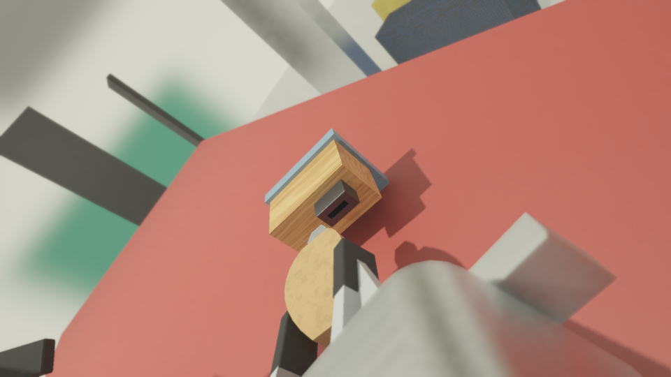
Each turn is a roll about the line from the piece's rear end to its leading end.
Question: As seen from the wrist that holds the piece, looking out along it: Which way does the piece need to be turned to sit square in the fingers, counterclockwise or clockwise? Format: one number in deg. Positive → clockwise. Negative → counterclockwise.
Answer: -15

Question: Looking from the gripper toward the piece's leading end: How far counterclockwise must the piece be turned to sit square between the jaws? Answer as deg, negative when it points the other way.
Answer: 15

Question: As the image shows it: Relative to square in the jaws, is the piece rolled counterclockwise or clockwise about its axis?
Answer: clockwise

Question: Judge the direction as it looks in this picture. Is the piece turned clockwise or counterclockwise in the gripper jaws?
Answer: clockwise
